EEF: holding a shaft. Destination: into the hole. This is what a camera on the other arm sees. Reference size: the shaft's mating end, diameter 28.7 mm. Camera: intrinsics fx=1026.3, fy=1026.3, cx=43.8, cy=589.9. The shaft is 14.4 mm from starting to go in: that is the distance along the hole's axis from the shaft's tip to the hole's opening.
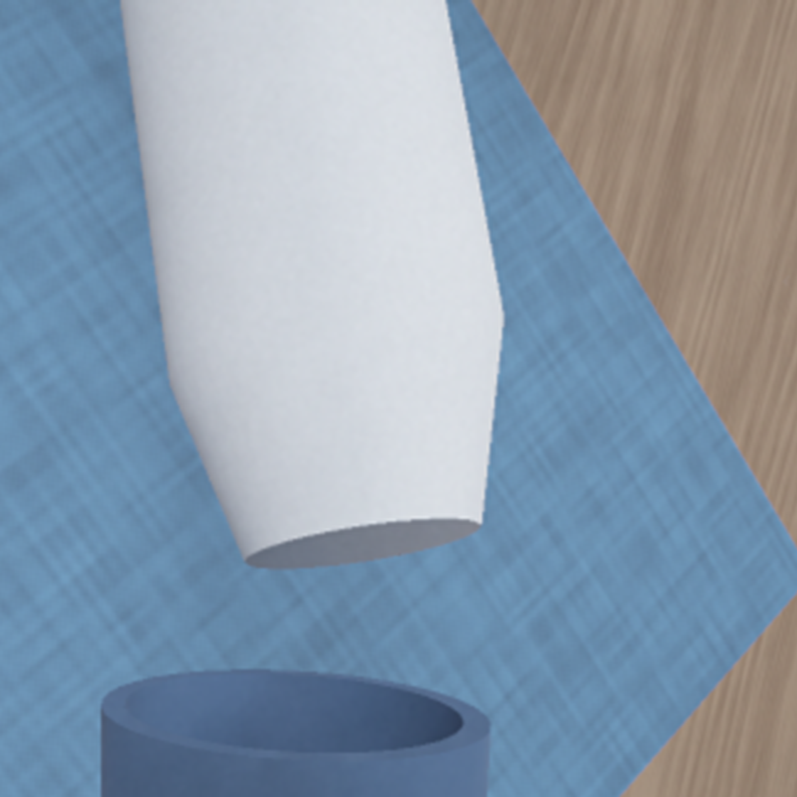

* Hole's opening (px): (288, 707)
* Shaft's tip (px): (359, 546)
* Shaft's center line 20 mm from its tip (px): (325, 328)
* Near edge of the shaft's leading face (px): (358, 525)
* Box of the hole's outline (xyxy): [124, 673, 463, 752]
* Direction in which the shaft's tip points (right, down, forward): [0.10, 0.98, -0.16]
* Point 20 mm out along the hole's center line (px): (294, 481)
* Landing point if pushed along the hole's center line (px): (352, 708)

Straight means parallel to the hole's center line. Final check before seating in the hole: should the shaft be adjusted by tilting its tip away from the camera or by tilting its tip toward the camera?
It should be adjusted by tilting its tip 14° away from the camera.

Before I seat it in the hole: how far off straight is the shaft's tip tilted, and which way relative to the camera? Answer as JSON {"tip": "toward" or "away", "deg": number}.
{"tip": "toward", "deg": 14}

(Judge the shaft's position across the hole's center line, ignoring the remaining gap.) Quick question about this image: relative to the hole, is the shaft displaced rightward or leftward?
It's displaced rightward.

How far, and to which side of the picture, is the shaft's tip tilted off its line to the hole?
10° to the right

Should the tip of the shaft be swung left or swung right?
It should be swung left.
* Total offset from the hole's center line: 6 mm
